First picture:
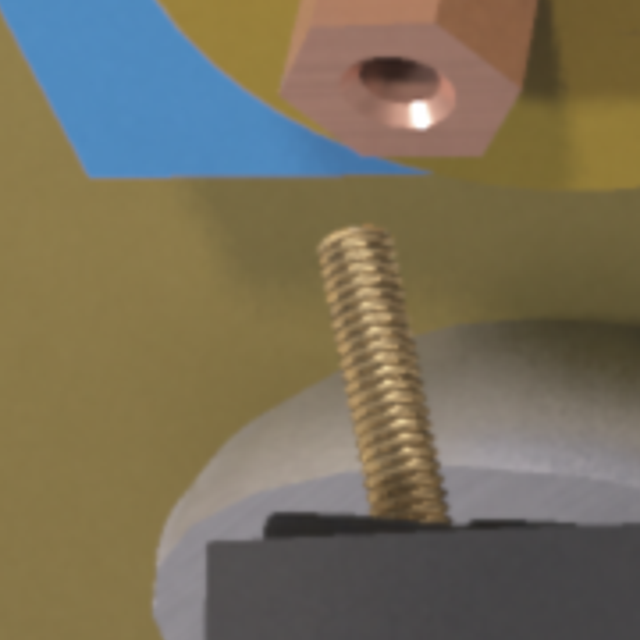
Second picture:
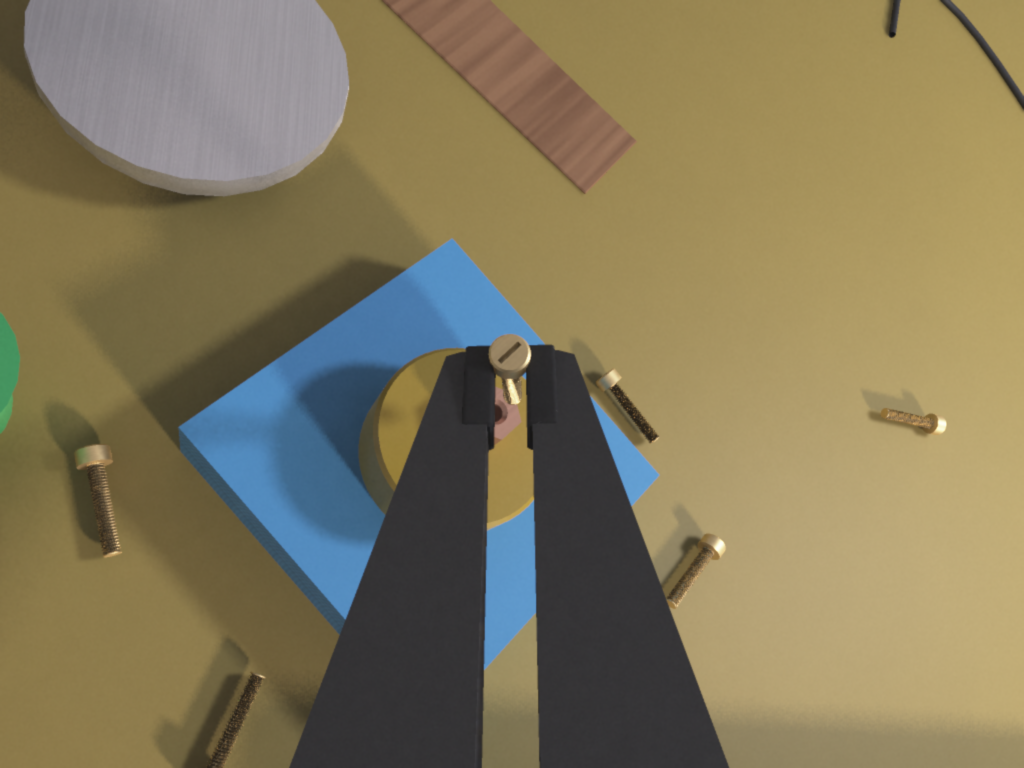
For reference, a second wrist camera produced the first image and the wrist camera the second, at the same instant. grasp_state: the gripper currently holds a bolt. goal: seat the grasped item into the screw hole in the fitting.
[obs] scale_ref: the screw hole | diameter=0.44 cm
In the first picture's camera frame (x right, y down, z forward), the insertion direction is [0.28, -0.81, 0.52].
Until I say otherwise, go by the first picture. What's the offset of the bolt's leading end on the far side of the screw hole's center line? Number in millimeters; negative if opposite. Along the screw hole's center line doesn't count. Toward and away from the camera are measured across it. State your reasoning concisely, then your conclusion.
The first picture: tip at (354, 241), screw hole at (397, 92)
The second picture: tip at (512, 396), screw hole at (494, 411)
Let g be the gap along the axis, d the offset away from the first picture's camera, and s the offset to the right in the first picture
s ≈ -0.6 mm
In the first picture it looks 8.0 mm out along the axis: 0.8 g + 0.6 d = 8.0
In the second picture it looks 0.0 mm across the axis (down is positive): -0.94 d - 0.34 s = 0.0
Solving: g = 9.8 mm, d = 0.2 mm
=> 0.2
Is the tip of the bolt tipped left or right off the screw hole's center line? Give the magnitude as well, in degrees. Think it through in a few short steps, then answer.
Tip at (354, 241)
10 mm back along its center line: (391, 421)
If it were straight, that would be at (320, 405)
The difference has a component of 72.9 px right
At about 20.49 px/mm, that's 72.9 / 20.49 = 3.6 mm
Its tail end leans asin(3.6 / 10) = 21° that way, so its tip points left
=> Left, 21°
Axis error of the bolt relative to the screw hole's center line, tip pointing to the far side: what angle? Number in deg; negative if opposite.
-8
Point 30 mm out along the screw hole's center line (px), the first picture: (295, 587)
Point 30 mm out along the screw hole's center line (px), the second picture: (548, 365)
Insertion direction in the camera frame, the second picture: [-0.36, 0.32, 0.88]
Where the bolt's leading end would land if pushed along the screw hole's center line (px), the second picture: (496, 409)
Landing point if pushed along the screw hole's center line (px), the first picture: (385, 92)
